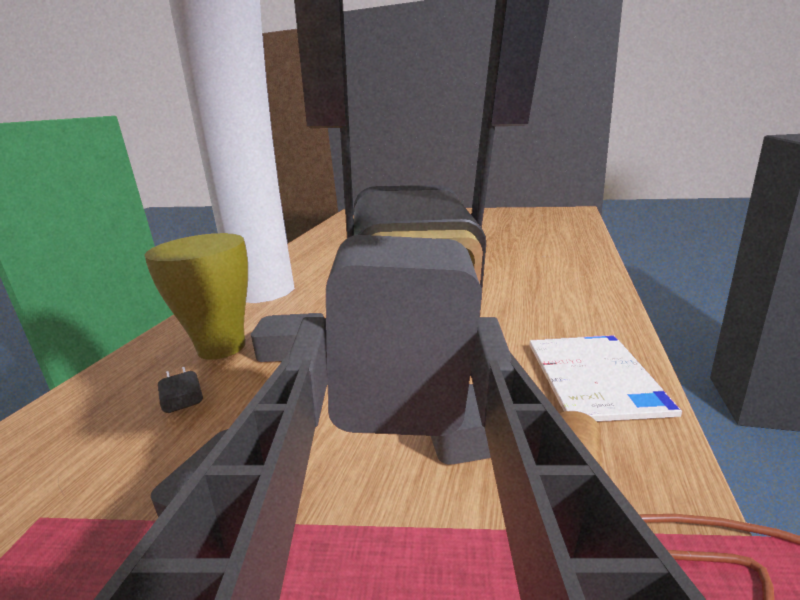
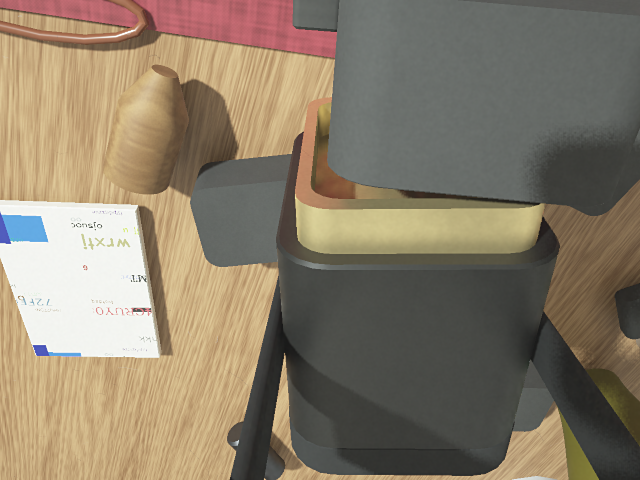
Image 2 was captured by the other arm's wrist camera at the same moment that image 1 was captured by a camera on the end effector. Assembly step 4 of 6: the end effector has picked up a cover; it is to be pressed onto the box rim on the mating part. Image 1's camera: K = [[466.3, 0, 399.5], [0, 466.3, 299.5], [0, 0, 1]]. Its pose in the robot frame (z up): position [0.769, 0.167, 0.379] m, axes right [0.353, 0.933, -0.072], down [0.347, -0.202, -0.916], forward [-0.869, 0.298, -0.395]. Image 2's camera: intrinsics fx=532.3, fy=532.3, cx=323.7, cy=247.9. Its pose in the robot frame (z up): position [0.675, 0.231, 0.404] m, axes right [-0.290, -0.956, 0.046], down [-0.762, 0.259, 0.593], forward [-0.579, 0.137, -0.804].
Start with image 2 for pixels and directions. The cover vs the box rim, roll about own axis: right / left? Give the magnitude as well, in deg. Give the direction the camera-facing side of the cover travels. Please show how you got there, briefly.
Across its leading end, its midline runs from [334, 116] to [565, 137]
Matched to the box rim, that would run from [334, 118] to [563, 135]
So it's rolled about 3° left
Final answer: 3° left

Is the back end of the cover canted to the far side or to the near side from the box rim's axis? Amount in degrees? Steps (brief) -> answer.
Leading end at [449, 127]
20 mm back along its center line: [471, 18]
If it were straight, that would be at [461, 17]
The difference has a component of 0.5 px to the far side
At about 1.03 px/mm, that's 0.5 / 1.03 = 0.5 mm
Its back end leans asin(0.5 / 20) = 1° that way, so its leading end points to the near side
Final answer: 1° to the far side

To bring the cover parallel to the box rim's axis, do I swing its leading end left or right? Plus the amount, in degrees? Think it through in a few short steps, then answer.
Leading end at [449, 127]
20 mm back along its center line: [471, 18]
If it were straight, that would be at [461, 17]
The difference has a component of 9.8 px right
At about 5.82 px/mm, that's 9.8 / 5.82 = 1.7 mm
Its back end leans asin(1.7 / 20) = 5° that way, so its leading end points left
Final answer: 5° right

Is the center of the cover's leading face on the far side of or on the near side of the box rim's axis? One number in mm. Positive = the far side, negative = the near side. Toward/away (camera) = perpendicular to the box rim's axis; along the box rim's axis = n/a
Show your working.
Image 2: leading end at [449, 127], box rim at [404, 139]
Image 1: leading end at [399, 318], box rim at [422, 313]
Let g be the gap along the axis, d the offset away from image 2's camera, and s the offset to the right in image 2
s ≈ 8.5 mm
In image 2 it looks 2.8 mm out along the axis: 0.93 g + 0.36 d - 0.02 s = 2.8
In image 1 it looks -0.5 mm out along the axis: 0.49 g + 0.79 d - 0.36 s = -0.5
Solving: g = 2.6 mm, d = 1.7 mm
Final answer: 1.7

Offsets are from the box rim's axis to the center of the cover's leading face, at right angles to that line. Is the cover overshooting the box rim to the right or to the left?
right

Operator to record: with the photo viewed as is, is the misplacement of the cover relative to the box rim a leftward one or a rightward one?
Rightward

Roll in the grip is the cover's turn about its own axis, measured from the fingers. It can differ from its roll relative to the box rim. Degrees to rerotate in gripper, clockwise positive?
-3°

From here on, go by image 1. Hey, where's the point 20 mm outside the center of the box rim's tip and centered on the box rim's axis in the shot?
[430, 341]

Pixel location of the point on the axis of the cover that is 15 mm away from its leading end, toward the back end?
[399, 340]

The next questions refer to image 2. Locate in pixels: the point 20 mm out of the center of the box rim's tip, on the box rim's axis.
[411, 33]

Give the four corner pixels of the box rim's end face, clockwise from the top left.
[309, 97], [476, 95], [558, 208], [292, 209]

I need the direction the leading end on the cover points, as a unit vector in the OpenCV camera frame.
[-0.07, 0.84, 0.54]

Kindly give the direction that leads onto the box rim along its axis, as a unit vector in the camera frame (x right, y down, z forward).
[0.02, 0.84, 0.54]

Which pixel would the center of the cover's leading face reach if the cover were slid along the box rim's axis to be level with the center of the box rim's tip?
[448, 138]

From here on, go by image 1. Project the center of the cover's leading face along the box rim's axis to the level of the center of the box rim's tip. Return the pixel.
[399, 314]
